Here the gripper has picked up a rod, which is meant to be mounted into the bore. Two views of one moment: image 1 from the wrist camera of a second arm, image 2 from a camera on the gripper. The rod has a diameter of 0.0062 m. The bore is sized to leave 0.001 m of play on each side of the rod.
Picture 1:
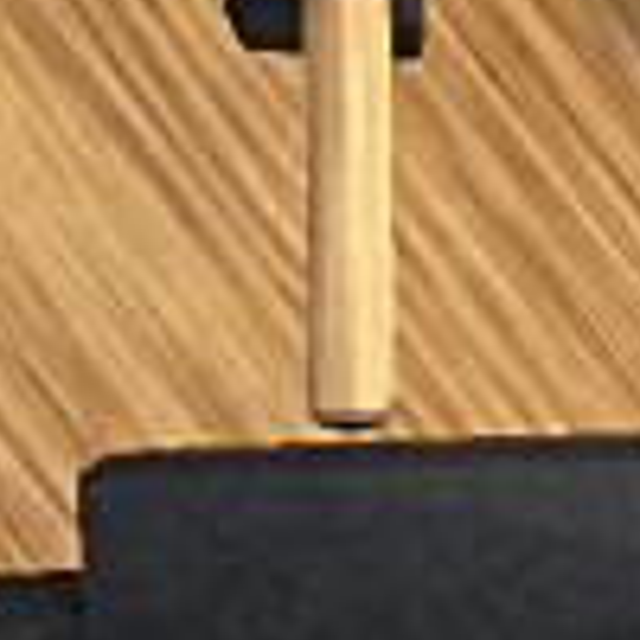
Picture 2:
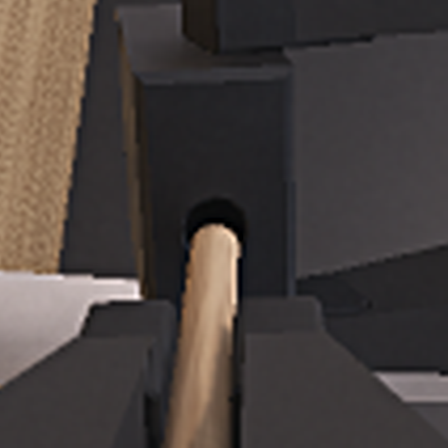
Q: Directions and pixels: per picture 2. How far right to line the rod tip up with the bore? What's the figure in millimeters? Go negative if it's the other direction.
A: 1

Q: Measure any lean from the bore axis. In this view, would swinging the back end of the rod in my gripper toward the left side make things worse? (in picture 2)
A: Yes

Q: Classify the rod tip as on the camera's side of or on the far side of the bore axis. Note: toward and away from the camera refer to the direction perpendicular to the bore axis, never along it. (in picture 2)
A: far side

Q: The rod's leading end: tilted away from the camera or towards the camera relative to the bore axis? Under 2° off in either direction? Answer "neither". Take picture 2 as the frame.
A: away

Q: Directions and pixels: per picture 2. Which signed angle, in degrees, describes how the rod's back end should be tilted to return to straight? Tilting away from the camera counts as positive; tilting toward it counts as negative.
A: +3°

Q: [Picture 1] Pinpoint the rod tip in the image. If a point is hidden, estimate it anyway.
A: [351, 426]

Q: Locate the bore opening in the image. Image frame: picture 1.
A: [375, 443]

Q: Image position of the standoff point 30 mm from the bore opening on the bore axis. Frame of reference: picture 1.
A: [358, 19]

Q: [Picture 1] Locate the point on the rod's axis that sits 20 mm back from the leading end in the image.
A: [348, 154]

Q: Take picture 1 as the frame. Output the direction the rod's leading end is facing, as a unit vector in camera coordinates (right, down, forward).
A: [0.03, 1.00, -0.09]

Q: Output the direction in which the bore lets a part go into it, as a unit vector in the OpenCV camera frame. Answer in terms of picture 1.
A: [0.03, 1.00, 0.06]

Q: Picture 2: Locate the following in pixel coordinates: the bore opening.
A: [215, 229]

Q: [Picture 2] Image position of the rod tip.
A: [215, 244]

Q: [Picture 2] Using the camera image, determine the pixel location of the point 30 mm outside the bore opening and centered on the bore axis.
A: [246, 321]

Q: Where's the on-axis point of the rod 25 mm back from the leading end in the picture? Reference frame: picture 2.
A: [208, 319]

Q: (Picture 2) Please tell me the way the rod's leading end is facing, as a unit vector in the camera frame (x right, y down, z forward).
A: [-0.07, -0.35, 0.93]

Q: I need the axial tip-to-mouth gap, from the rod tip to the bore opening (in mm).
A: 1

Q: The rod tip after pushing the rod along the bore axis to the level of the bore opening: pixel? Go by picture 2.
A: [214, 241]

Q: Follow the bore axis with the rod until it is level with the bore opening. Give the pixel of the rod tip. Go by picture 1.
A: [352, 443]

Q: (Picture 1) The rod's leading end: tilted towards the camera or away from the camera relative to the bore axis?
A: towards

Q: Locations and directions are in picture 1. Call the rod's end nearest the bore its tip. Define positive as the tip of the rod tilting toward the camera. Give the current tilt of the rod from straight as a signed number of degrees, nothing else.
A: 8
